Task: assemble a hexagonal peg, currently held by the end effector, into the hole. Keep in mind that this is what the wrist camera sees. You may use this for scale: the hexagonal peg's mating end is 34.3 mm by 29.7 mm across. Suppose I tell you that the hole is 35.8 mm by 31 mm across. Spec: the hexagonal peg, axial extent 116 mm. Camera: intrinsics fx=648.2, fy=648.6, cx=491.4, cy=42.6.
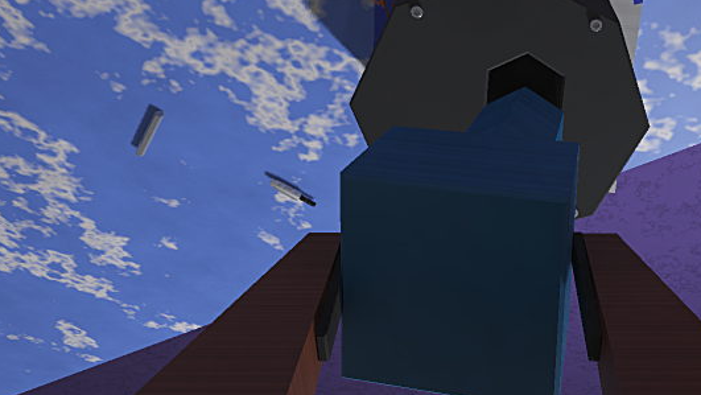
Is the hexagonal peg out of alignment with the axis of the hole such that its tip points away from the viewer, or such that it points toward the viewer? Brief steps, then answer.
Tip at x=523, y=129
50 mm back along its center line: x=501, y=177
If it were straight, that would be at x=524, y=202
The difference has a component of 22.6 px toward the viewer
At about 2.84 px/mm, that's 22.6 / 2.84 = 8.0 mm
Its tail end leans asin(8.0 / 50) = 9° that way, so its tip points away from the viewer
Final answer: Away
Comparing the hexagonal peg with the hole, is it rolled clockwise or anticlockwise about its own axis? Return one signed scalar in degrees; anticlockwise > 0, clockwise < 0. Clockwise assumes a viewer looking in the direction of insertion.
3
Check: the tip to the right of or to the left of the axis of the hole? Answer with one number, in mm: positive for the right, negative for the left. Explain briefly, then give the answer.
Tip at x=523, y=129, hole at x=524, y=94
Gap along the axis ≈ 27.7 mm
Pushed straight in, it lands at x=523, y=99
Its miss has a component of 0.8 px to the left
Scale that way ≈ 2.38 px/mm
Offset = 0.8 / 2.38 = 0.3 mm
Final answer: -0.3
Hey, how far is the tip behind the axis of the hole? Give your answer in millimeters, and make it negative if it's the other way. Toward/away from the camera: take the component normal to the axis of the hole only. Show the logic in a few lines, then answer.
Tip at x=523, y=129, hole at x=524, y=94
Gap along the axis ≈ 27.7 mm
Pushed straight in, it lands at x=523, y=99
Its miss has a component of 5.7 px away from the viewer
Scale that way ≈ 2.19 px/mm
Offset = 5.7 / 2.19 = 2.6 mm
Final answer: 2.6
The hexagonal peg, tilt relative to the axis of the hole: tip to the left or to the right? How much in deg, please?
8° right
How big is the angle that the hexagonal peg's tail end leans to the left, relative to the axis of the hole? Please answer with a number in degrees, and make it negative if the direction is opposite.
8
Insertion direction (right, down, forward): [0.04, -0.32, 0.94]
